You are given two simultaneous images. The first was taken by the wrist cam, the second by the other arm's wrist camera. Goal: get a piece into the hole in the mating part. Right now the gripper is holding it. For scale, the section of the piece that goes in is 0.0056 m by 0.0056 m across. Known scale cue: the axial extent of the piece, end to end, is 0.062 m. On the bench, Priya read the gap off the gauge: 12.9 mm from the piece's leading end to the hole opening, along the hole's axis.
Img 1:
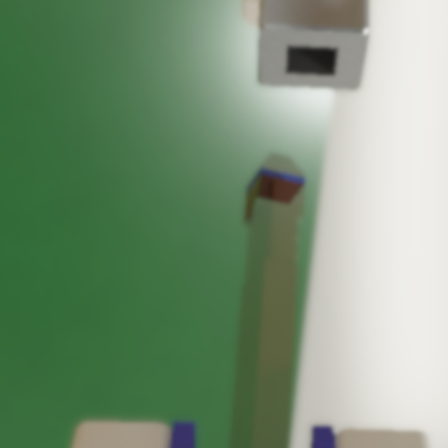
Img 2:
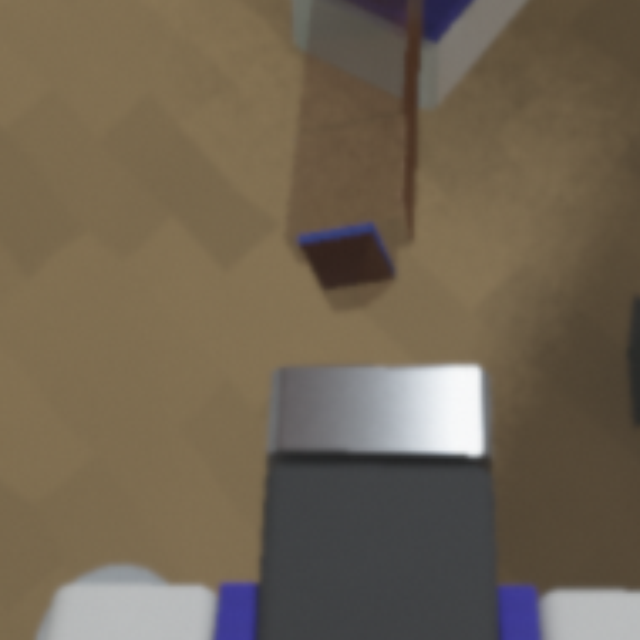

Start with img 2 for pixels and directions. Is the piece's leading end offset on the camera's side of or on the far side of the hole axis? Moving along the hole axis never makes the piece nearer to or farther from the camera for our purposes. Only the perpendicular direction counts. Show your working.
Img 2: tip at (344, 300), hole at (380, 424)
Img 1: tip at (277, 158), hole at (311, 61)
Let g be the gap along the axis, d the offset away from img 2's camera, and s the offset to the right in img 2
s ≈ -2.6 mm
In img 2 it looks 8.7 mm out along the axis: 0.83 g - 0.56 d - 0.01 s = 8.7
In img 1 it looks -3.8 mm across the axis (right is positive): -1.0 d + 0.02 s = -3.8
Solving: g = 13.0 mm, d = 3.7 mm
=> far side
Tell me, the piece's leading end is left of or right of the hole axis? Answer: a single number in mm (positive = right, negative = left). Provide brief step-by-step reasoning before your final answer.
Tip at (344, 300), hole at (380, 424)
Gap along the axis ≈ 12.9 mm
Pushed straight in, it lands at (339, 455)
Its miss has a component of 39.8 px left
Scale that way ≈ 15.2 px/mm
Offset = 39.8 / 15.2 = 2.6 mm
=> -2.6
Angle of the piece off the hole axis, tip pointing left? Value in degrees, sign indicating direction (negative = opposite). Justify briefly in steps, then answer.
Tip at (344, 300)
30 mm back along its center line: (366, 11)
If it were straight, that would be at (353, 7)
The difference has a component of 13.5 px right
At about 12.17 px/mm, that's 13.5 / 12.17 = 1.1 mm
Its rear end leans asin(1.1 / 30) = 2° that way, so its tip points left
=> +2
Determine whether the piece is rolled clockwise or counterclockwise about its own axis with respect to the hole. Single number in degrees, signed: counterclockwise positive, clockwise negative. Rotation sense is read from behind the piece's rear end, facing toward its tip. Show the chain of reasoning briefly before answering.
Across its tip, its midline runs from (328, 303) to (360, 297)
Matched to the hole, that would run from (327, 299) to (361, 301)
So it's rolled about 18° clockwise
=> -18
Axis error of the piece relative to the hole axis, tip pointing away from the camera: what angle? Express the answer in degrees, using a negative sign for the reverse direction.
-1
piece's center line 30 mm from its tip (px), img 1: (261, 396)
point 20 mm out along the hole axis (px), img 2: (383, 190)
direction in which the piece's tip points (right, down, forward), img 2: [-0.05, 0.70, -0.71]
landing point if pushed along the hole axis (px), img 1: (281, 71)
